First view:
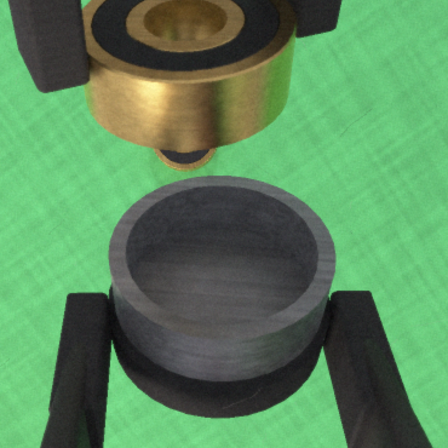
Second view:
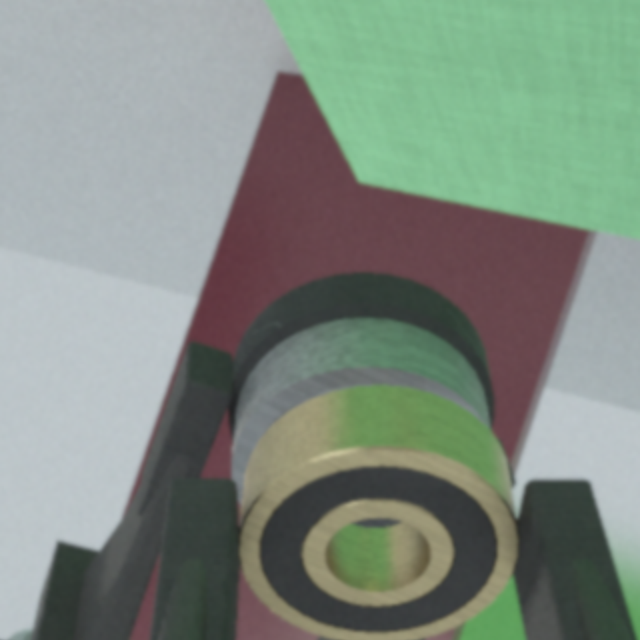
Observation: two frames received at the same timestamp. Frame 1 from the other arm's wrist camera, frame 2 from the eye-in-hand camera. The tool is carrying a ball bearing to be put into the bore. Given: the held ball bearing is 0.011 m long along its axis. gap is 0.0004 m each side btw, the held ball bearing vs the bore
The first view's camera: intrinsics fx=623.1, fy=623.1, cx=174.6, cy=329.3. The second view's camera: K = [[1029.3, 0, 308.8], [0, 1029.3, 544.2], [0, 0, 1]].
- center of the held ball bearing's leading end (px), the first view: (186, 87)
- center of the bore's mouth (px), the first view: (221, 248)
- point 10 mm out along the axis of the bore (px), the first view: (224, 205)
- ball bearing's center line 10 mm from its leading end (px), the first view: (185, 26)
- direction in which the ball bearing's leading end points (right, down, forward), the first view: [0.04, 0.60, 0.80]
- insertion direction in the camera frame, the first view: [0.02, 0.60, 0.80]
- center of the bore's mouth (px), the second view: (363, 475)
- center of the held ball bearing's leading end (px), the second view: (376, 492)
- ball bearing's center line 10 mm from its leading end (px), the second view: (377, 549)
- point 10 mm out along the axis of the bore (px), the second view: (365, 521)
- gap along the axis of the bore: 22 mm
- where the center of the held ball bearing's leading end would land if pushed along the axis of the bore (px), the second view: (370, 387)
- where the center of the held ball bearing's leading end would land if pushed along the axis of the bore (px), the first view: (186, 191)
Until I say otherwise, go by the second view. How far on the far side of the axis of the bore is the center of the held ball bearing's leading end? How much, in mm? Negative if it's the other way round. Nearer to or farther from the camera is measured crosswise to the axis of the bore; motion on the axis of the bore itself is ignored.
-16
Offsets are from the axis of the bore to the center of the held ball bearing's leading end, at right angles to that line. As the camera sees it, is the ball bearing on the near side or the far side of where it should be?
the near side
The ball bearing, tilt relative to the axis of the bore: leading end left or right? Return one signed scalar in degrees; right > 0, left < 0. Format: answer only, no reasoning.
1
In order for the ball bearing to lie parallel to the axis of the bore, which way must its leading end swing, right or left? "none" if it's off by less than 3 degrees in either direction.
none
